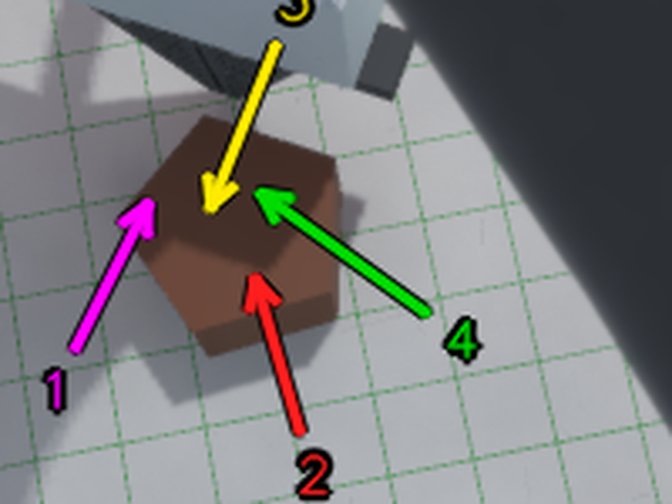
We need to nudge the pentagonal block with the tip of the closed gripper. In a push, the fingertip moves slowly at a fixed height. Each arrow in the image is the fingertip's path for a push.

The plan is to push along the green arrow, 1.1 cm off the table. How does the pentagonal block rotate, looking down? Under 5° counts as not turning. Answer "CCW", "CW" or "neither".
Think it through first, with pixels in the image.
The push goes from (425, 312) to (260, 193).
In the image, it goes mostly left.
The center of mass is at (242, 239). Projected to the push's height, it's at (244, 243).
The push's line passes above the center of mass.
Pushing left, above the center of mass, turns it counterclockwise.
Answer: CCW
